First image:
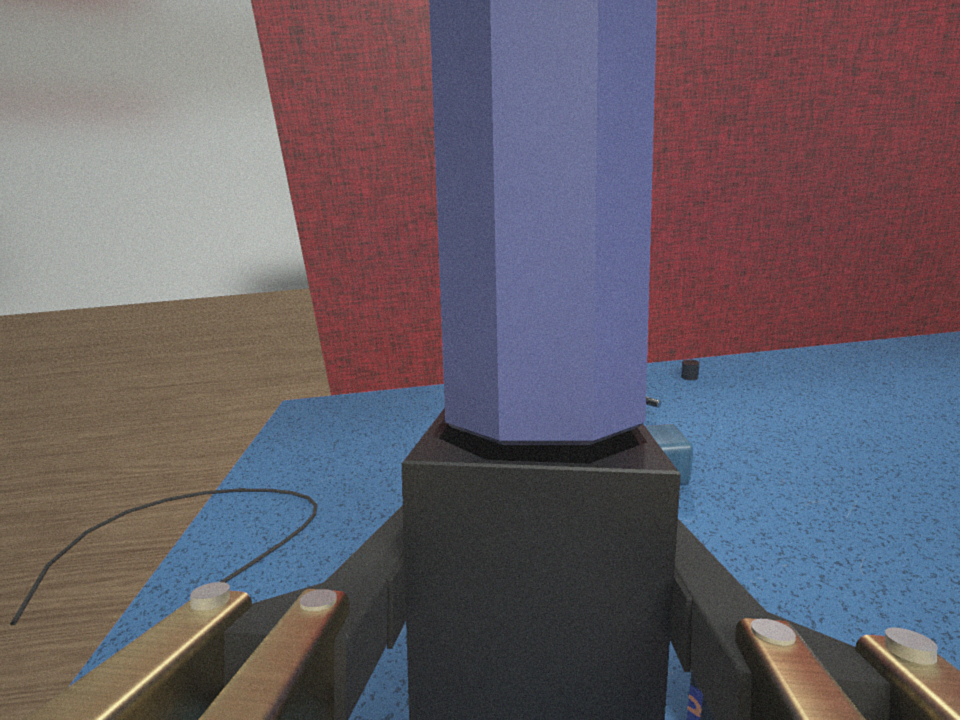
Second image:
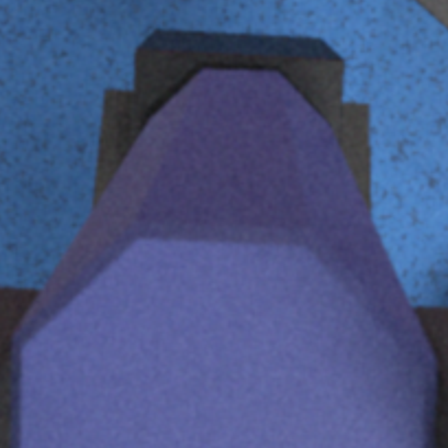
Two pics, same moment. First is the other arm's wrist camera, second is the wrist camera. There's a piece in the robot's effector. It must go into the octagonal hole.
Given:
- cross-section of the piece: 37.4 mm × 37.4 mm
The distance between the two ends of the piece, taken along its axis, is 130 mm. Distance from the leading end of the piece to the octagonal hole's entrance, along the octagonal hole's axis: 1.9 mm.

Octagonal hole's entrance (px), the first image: x=537, y=426
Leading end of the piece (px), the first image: x=542, y=416
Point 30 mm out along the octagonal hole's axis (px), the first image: x=539, y=277
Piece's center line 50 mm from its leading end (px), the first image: x=540, y=159
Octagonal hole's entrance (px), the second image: x=234, y=158
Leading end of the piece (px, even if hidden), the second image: x=238, y=159
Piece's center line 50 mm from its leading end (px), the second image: x=234, y=217
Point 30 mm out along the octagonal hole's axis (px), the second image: x=234, y=190
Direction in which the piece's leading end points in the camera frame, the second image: [0.11, -0.02, 0.99]
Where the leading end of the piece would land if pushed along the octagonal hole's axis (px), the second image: x=238, y=157
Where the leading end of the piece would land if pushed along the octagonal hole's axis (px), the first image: x=542, y=425
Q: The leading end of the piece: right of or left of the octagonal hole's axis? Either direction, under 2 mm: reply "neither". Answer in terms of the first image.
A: neither
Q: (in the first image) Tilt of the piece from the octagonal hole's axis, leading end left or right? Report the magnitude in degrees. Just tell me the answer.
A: Right, 1.3°
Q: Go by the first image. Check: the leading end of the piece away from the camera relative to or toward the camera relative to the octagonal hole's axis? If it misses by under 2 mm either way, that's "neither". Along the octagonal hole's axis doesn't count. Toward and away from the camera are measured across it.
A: neither
